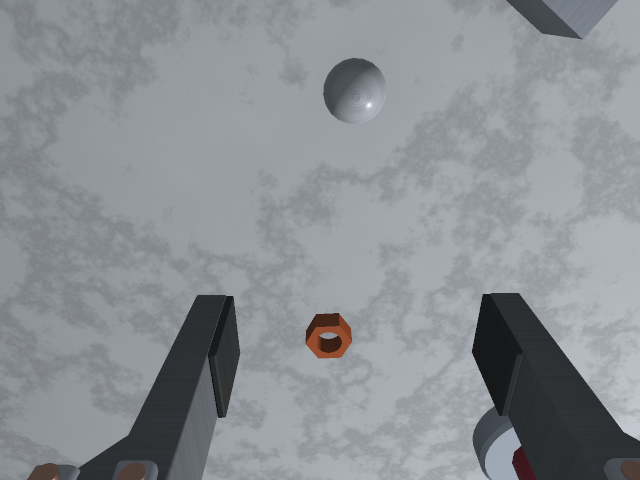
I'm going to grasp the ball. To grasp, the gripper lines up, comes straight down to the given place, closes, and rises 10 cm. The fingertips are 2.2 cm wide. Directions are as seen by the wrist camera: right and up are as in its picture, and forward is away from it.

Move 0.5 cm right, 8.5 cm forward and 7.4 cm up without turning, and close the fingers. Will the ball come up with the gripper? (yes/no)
no
